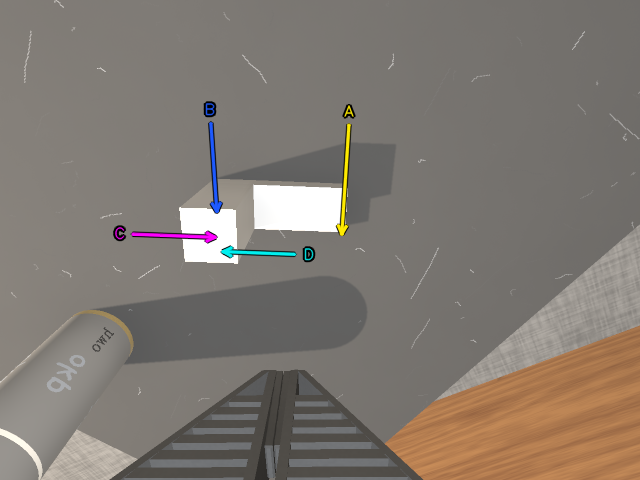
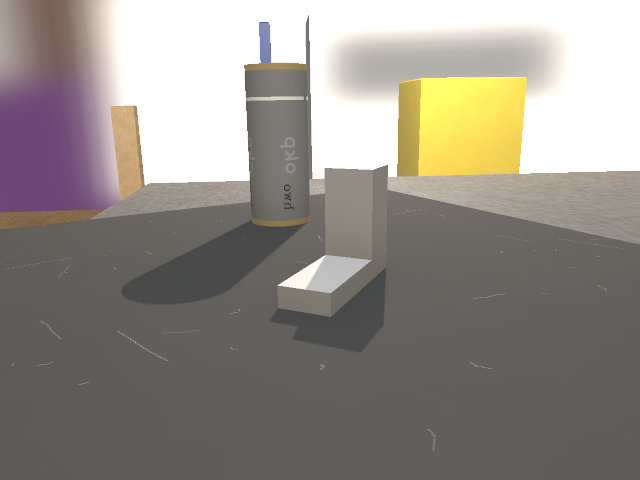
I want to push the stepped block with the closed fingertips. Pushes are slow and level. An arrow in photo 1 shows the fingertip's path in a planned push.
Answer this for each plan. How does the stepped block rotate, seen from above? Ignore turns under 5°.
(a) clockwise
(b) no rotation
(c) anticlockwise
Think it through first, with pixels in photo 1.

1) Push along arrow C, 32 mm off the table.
Center of mass: (248, 213)
Path: (133, 234) to (214, 237)
Looking along the push, its line passes 14 mm right of the center of mass.
Pushing on the right turns it counterclockwise.
Answer: c
